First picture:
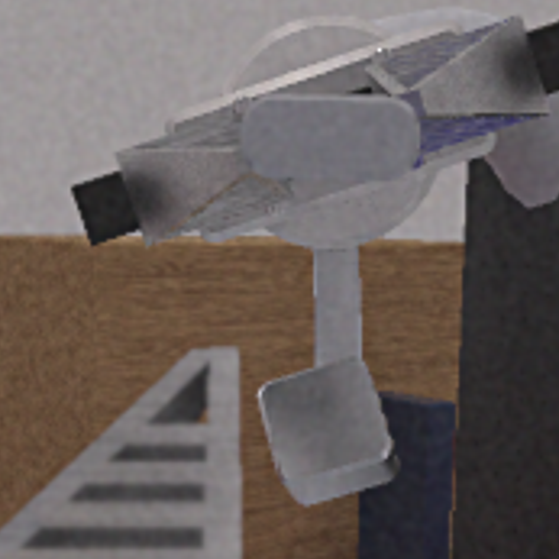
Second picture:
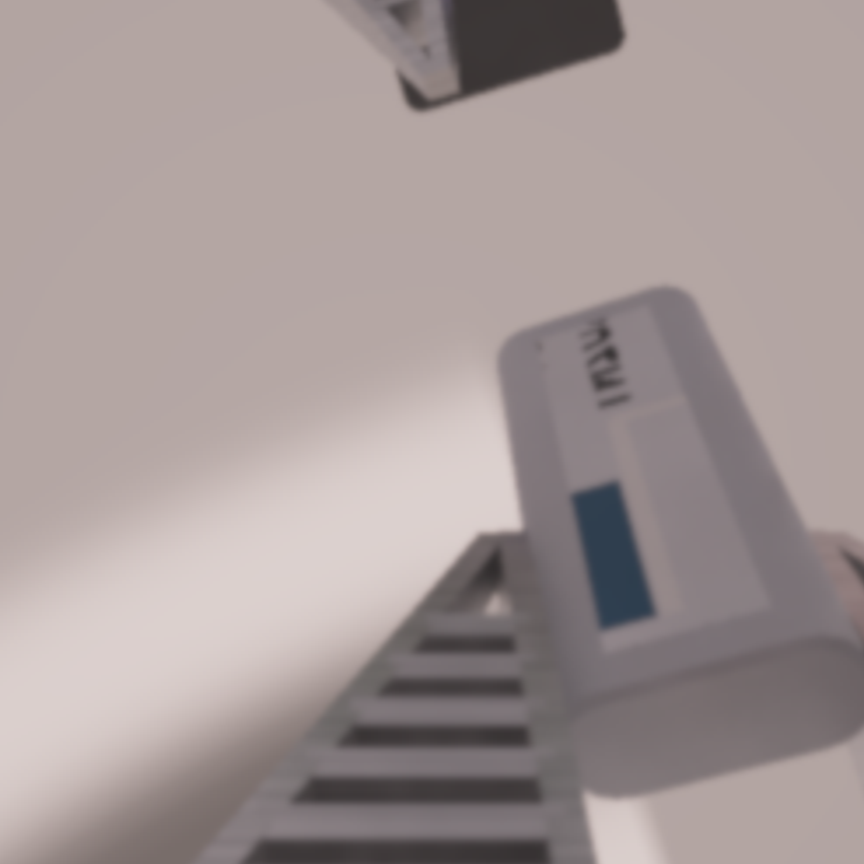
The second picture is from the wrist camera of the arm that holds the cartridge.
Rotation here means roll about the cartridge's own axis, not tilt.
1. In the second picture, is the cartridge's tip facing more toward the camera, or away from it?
Away
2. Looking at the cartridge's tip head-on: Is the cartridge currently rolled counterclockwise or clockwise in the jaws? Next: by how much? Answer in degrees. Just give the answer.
19.6° clockwise
